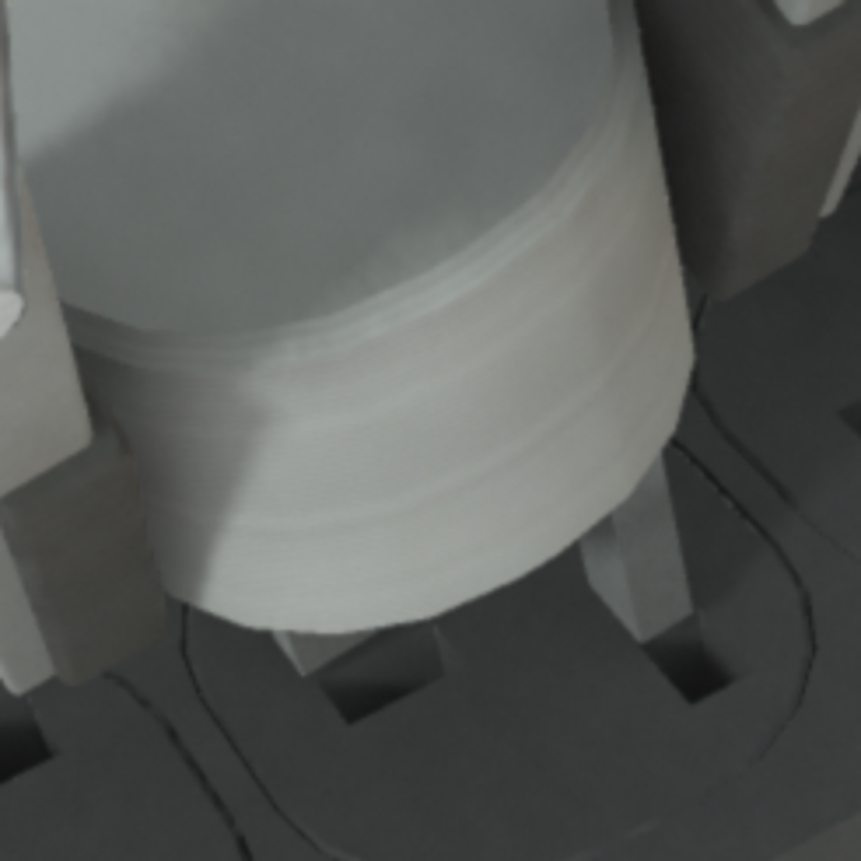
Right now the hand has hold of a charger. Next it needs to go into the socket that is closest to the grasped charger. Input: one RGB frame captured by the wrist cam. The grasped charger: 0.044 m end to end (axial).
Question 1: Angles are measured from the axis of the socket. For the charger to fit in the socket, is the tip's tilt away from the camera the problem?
Yes
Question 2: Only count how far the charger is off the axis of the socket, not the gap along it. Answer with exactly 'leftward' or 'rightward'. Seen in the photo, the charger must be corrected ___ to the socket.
rightward
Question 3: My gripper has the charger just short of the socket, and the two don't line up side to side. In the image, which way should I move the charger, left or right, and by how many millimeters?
Right, 2.6 mm
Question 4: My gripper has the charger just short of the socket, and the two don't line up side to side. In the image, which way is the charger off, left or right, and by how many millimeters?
Left, 2.6 mm
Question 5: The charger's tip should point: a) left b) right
a
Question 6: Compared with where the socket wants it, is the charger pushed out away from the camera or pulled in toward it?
Pushed out
